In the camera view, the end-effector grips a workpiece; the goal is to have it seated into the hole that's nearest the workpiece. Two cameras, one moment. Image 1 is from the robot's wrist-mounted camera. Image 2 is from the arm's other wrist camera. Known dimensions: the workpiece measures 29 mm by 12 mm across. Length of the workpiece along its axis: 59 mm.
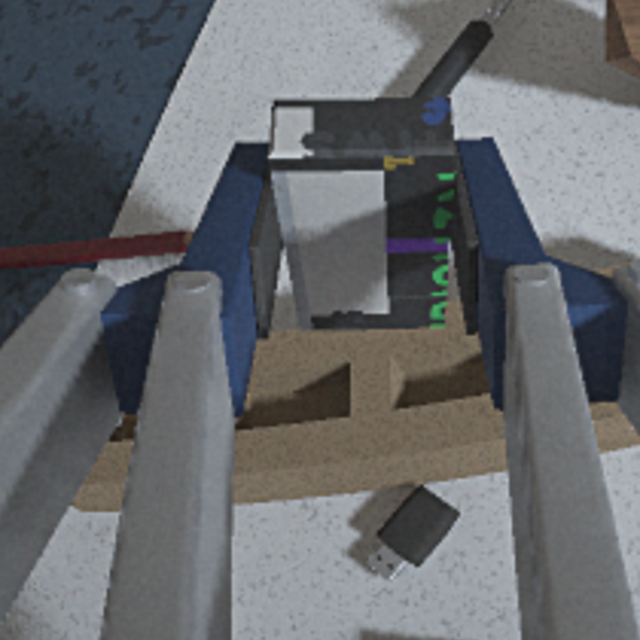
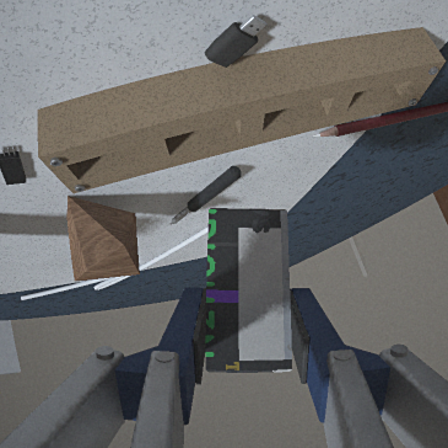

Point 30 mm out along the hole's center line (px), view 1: [417, 314]
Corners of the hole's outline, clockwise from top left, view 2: [164, 138], [241, 119], [240, 137], [169, 155]
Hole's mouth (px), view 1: [455, 370]
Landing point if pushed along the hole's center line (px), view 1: [423, 375]
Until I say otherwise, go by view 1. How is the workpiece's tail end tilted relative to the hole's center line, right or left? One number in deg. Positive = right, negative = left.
+18
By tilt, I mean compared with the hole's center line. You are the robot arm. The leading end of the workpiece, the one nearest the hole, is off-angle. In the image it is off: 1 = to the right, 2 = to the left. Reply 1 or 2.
2
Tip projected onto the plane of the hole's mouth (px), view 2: [222, 133]
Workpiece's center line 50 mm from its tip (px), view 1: [363, 159]
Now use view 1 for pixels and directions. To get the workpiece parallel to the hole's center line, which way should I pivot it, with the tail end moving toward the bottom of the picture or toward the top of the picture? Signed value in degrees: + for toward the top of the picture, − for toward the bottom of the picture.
-1
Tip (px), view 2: [247, 213]
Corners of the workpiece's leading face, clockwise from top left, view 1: [305, 285], [436, 282], [439, 325], [305, 328]
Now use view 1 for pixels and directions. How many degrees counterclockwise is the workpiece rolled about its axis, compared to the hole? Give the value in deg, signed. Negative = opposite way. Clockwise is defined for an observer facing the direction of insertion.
0
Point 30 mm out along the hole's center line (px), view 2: [223, 203]
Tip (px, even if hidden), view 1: [371, 306]
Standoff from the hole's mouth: 3.60 cm
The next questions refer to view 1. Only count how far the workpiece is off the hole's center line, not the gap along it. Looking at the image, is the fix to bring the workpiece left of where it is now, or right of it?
The fix is to bring it right.
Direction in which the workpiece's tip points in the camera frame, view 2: [-0.02, -0.89, 0.45]
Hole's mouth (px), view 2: [204, 137]
